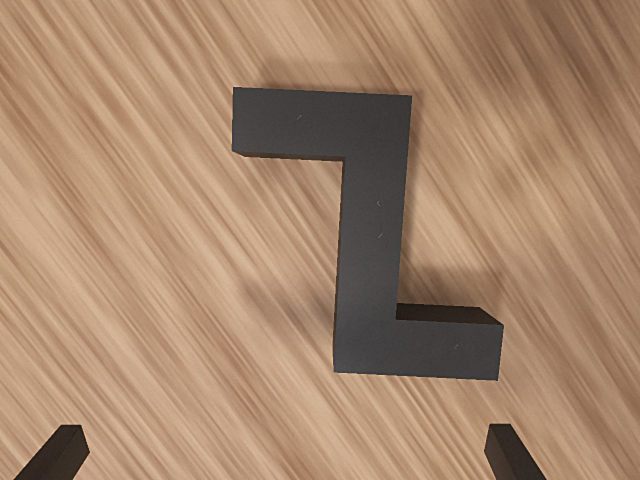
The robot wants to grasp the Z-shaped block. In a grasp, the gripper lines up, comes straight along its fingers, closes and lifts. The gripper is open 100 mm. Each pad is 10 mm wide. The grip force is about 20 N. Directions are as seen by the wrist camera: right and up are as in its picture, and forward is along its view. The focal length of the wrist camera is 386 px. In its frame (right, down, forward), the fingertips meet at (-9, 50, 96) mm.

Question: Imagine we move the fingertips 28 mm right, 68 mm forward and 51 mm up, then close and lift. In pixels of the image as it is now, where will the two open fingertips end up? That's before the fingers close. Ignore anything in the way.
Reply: (247, 238) and (483, 236)

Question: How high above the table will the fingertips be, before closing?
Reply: 13 mm

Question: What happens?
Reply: It's held firmly, and lifts cleanly.

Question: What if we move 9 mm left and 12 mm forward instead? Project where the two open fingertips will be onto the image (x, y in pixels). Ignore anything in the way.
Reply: (78, 417) and (434, 416)

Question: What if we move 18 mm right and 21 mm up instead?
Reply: (156, 356) and (557, 354)

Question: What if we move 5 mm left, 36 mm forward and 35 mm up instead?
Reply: (134, 284) and (427, 283)

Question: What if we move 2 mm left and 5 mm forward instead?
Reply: (88, 429) and (470, 428)

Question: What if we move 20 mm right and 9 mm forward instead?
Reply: (178, 422) and (545, 421)

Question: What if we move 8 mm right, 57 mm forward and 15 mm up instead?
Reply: (191, 327) and (443, 325)
